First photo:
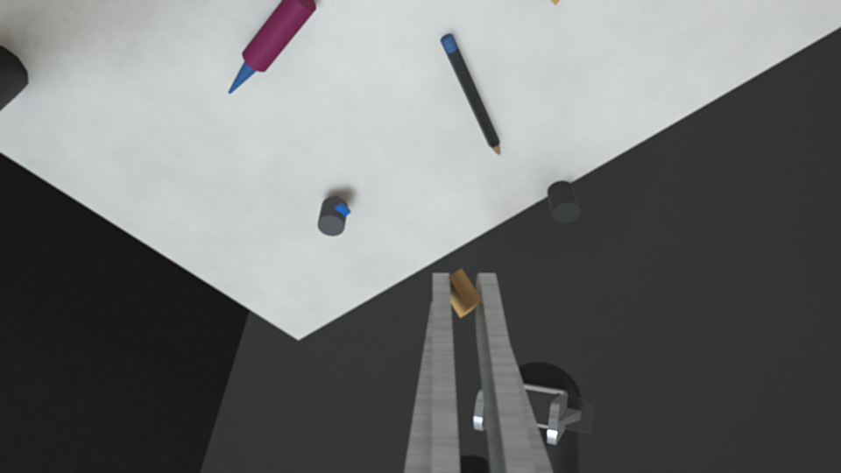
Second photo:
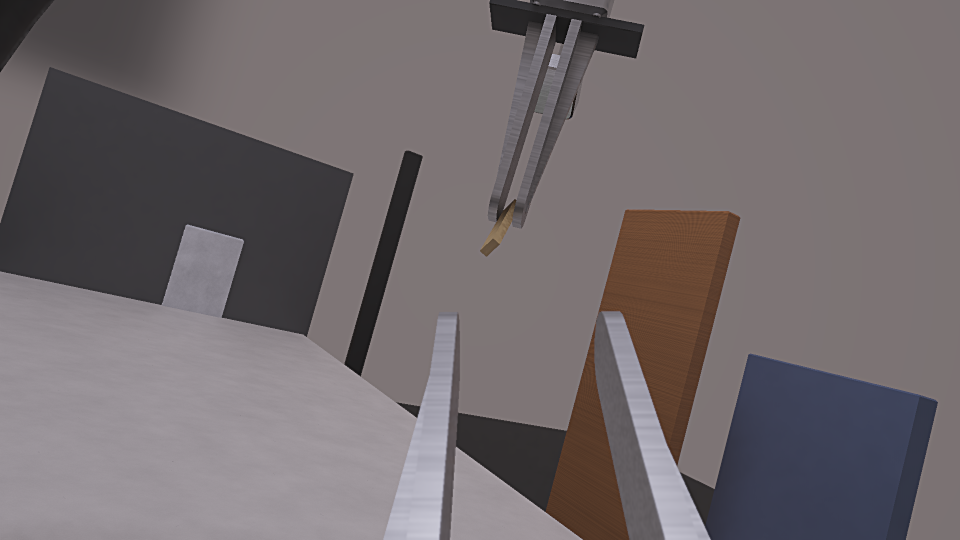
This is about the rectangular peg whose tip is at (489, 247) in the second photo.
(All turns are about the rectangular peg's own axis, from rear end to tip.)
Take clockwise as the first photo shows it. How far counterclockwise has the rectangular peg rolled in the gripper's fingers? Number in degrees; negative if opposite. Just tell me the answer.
32
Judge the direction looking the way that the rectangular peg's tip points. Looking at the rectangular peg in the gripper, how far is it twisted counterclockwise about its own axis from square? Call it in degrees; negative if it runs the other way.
32
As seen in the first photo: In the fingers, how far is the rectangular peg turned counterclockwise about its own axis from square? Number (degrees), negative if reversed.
32
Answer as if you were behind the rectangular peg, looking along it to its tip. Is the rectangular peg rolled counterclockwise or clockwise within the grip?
counterclockwise
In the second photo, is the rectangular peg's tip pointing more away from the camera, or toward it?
toward
